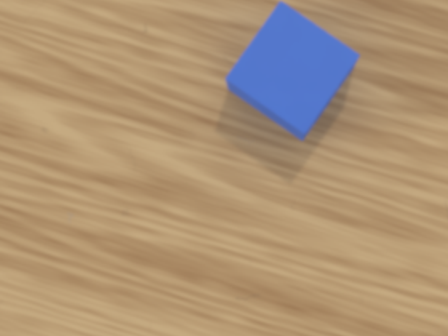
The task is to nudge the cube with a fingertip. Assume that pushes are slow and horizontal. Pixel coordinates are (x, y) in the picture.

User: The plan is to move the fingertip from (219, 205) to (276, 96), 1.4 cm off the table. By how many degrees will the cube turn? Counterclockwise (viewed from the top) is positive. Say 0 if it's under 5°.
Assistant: 0
